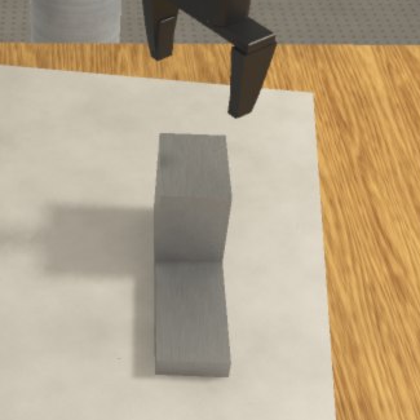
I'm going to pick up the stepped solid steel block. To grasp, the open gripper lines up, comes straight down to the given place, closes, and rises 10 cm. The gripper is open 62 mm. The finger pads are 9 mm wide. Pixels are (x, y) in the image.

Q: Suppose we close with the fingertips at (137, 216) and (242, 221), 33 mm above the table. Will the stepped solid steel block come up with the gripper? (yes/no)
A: yes
